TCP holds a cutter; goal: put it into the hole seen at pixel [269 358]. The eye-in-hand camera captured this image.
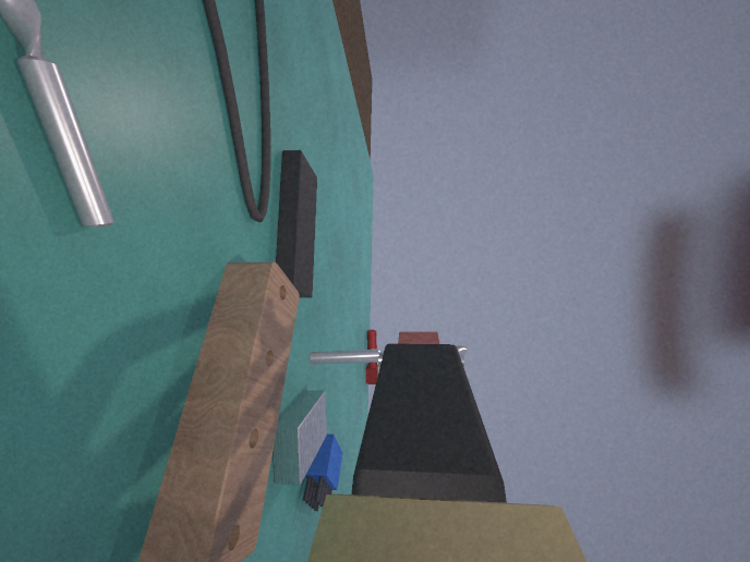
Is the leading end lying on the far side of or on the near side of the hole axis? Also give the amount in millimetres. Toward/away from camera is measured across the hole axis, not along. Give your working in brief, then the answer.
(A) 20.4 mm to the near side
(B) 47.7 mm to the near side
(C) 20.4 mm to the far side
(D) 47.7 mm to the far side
Leading end at [310, 358], hole at [269, 358]
Gap along the axis ≈ 9.3 mm
Pushed straight in, it lands at [290, 358]
Its miss has a component of 20.2 px to the far side
Scale that way ≈ 0.99 px/mm
Offset = 20.2 / 0.99 = 20.4 mm
Final answer: C

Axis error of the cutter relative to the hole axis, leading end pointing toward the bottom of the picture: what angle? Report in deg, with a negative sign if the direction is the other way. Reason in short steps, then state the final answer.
Leading end at [310, 358]
50 mm back along its center line: [420, 353]
If it were straight, that would be at [421, 360]
The difference has a component of 6.7 px toward the top of the picture
At about 2.27 px/mm, that's 6.7 / 2.27 = 3.0 mm
Its tail end leans asin(3.0 / 50) = 3° that way, so its leading end points toward the bottom of the picture
Final answer: 3

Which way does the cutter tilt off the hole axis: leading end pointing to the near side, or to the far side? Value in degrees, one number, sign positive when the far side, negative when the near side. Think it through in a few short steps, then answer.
If it were straight, the cutter would be seen about 72° from end-on
It's seen about 76° from end-on
Its tail end leans 76 - 72 = 4° to the far side, so its leading end points to the near side
Final answer: -4
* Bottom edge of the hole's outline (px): [269, 366]
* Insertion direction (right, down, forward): [-1.00, 0.00, 0.08]
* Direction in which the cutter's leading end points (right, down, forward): [-1.00, 0.04, -0.01]
